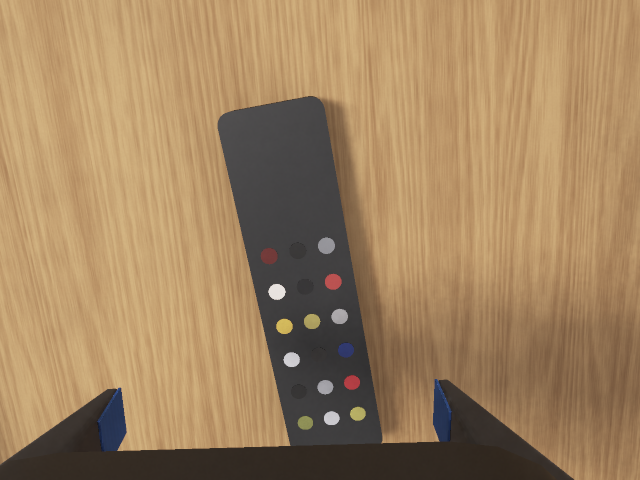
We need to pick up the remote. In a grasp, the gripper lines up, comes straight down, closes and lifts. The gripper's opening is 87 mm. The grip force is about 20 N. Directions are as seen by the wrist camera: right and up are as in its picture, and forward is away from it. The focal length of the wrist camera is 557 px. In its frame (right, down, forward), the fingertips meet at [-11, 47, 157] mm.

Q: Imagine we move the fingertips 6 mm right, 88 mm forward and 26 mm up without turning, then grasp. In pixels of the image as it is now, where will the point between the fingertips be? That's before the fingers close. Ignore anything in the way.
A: [307, 286]

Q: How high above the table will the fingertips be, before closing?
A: 7 mm

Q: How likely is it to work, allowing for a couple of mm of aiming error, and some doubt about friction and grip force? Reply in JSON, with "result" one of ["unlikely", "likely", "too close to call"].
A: {"result": "likely"}

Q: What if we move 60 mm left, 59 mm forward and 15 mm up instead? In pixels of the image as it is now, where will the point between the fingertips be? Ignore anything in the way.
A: [134, 321]

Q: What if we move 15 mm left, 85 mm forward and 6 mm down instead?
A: [259, 362]

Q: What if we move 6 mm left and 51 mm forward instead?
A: [274, 364]

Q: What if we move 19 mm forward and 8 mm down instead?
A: [283, 414]

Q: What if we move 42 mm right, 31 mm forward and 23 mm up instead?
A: [409, 311]

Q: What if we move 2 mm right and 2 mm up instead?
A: [287, 398]

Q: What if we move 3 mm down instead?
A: [279, 415]
